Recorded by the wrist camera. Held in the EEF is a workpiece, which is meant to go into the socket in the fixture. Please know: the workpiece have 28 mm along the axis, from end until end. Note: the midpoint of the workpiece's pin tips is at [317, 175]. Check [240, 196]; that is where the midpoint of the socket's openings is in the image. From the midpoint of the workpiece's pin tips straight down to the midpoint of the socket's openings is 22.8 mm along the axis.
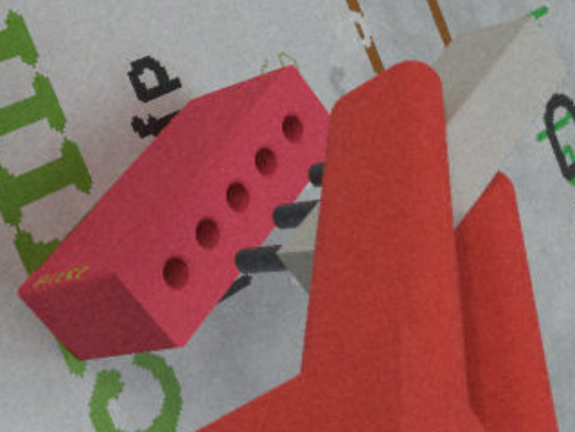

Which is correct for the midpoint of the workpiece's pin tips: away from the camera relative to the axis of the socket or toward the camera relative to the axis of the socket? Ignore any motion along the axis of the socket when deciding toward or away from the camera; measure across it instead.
toward

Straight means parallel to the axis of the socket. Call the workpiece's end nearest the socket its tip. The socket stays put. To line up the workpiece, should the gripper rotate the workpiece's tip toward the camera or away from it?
Rotate the tip 5° toward the camera.

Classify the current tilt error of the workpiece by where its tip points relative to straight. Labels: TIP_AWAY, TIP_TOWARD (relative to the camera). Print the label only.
TIP_AWAY
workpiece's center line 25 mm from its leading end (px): [451, 154]
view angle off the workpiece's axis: 39°
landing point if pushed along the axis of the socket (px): [210, 202]
